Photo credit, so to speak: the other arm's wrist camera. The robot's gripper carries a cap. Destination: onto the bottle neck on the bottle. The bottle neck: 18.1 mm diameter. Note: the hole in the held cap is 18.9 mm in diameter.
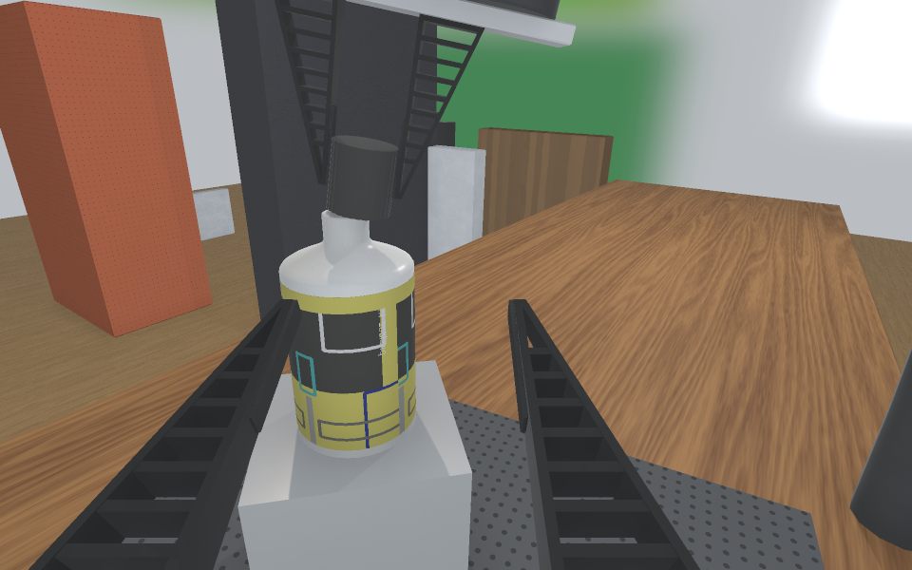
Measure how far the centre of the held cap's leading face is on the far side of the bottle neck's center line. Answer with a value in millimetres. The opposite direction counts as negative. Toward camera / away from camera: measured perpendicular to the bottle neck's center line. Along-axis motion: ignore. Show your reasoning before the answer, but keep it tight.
Bottom at (358, 209), bottle neck at (345, 212)
Gap along the axis ≈ 2.2 mm
Pushed straight on, it lands at (358, 215)
Its miss has a component of 3.7 px closer to the camera
Scale that way ≈ 0.61 px/mm
Offset = 3.7 / 0.61 = 6.1 mm
Answer: -6.1
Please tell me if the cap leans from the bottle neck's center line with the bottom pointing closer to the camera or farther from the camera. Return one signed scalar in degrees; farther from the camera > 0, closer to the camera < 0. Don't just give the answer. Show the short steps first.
If it were straight, the cap would be seen about 77° from end-on
It's seen about 72° from end-on
Its top leans 77 - 72 = 5° closer to the camera, so its bottom points farther from the camera
Answer: 5
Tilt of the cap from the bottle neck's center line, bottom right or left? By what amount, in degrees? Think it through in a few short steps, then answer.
Bottom at (358, 209)
20 mm back along its center line: (364, 157)
If it were straight, that would be at (355, 156)
The difference has a component of 8.5 px right
At about 2.78 px/mm, that's 8.5 / 2.78 = 3.1 mm
Its top leans asin(3.1 / 20) = 9° that way, so its bottom points left
Answer: Left, 9°
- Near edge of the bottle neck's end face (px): (345, 217)
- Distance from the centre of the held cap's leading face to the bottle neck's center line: 7.9 mm
